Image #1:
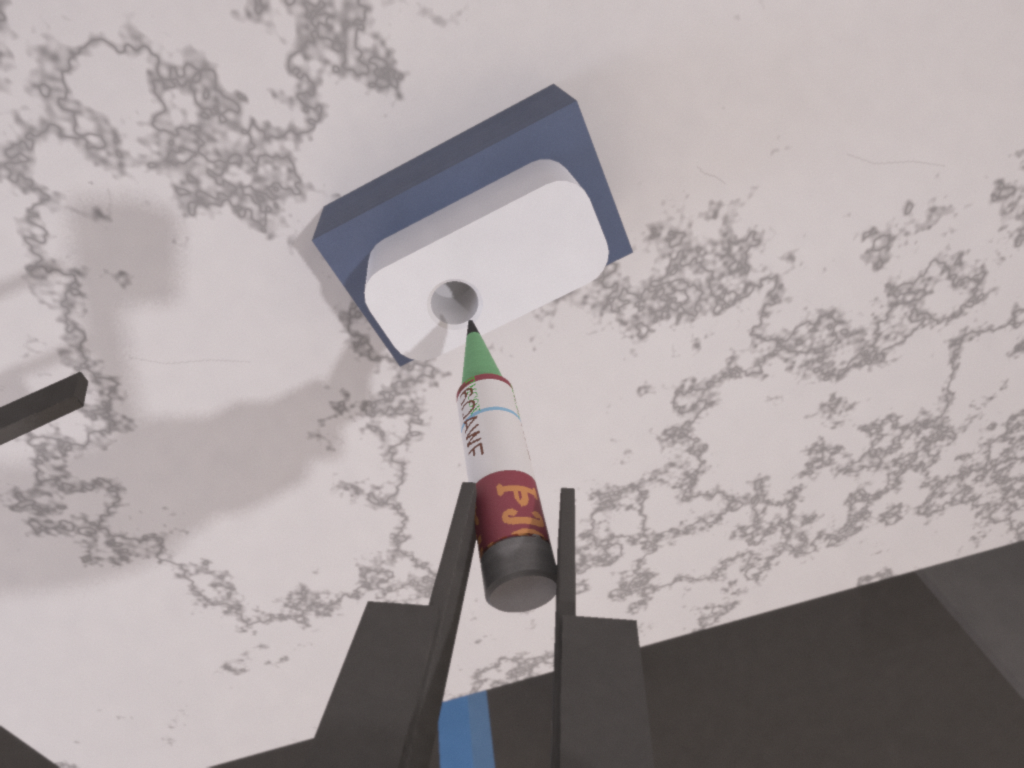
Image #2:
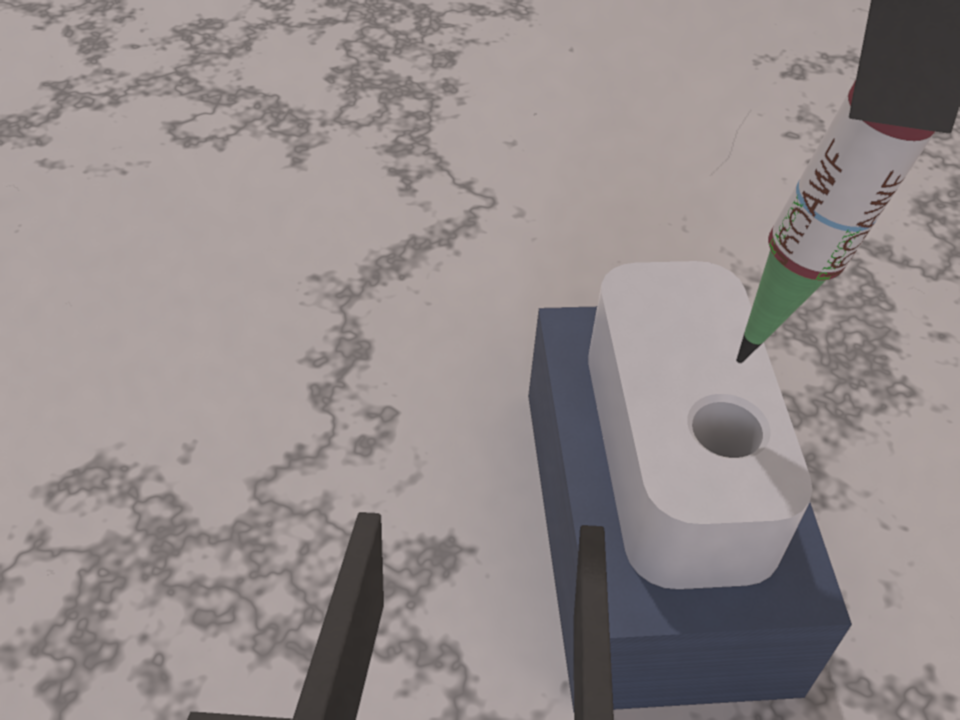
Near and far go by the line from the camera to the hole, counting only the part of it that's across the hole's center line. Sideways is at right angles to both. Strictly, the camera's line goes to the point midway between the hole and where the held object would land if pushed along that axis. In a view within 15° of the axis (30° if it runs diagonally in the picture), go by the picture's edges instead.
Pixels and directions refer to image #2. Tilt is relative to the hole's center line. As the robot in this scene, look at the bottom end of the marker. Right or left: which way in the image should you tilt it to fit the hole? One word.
right
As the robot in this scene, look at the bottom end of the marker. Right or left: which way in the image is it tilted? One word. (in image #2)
left
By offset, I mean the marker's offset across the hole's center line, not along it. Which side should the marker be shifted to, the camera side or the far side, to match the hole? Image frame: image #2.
The camera side, 4.2 mm.
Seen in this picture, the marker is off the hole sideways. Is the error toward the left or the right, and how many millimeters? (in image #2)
Toward the left, 2.8 mm
